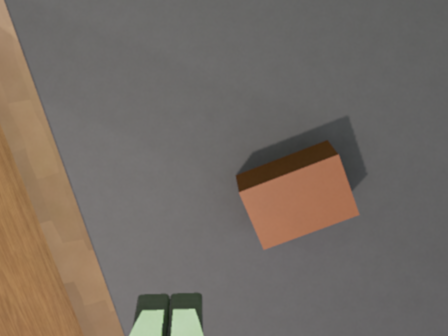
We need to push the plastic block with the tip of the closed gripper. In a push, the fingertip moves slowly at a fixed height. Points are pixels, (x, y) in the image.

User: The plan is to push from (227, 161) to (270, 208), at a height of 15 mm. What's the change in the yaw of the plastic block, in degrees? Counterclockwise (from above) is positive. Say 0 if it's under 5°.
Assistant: 42
